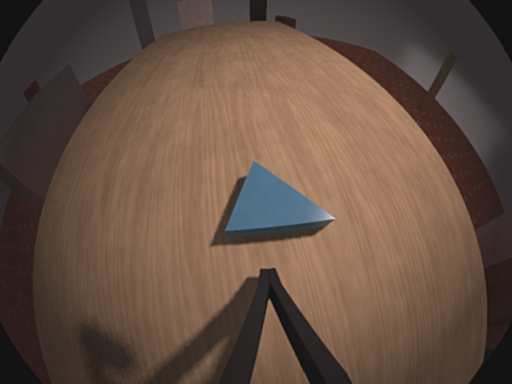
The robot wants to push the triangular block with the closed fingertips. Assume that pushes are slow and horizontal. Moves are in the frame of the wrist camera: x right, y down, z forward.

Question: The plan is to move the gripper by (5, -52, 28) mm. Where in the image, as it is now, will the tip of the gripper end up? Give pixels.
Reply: (271, 206)

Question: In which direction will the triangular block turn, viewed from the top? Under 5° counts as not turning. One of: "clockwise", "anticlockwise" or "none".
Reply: none
